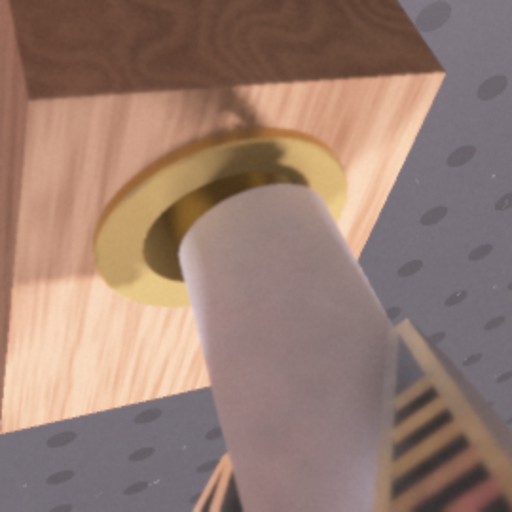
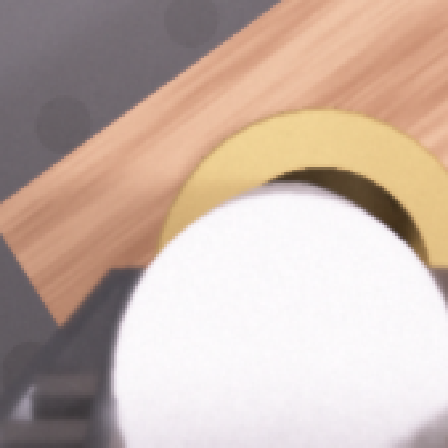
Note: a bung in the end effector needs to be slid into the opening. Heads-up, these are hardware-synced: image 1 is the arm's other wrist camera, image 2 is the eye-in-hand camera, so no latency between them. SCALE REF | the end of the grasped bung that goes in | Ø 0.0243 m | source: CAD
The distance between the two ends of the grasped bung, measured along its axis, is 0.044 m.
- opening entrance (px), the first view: [228, 230]
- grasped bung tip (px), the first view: [255, 235]
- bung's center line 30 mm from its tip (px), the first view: [332, 433]
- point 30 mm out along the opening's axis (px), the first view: [298, 421]
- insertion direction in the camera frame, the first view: [-0.37, -0.66, 0.65]
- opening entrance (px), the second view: [321, 282]
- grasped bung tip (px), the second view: [287, 286]
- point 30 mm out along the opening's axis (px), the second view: [330, 331]
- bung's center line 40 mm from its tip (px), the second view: [287, 362]
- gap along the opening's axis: 3.8 mm
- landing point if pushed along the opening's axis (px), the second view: [287, 281]
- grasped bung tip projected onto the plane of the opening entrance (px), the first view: [247, 214]

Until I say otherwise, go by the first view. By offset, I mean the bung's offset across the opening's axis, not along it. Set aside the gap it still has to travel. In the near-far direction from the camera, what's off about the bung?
It's too near the camera.

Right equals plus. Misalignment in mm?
3.3 mm

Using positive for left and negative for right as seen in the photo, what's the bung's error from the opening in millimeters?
-3.3 mm

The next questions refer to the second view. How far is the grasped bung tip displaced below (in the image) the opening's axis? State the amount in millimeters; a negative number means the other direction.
0.0
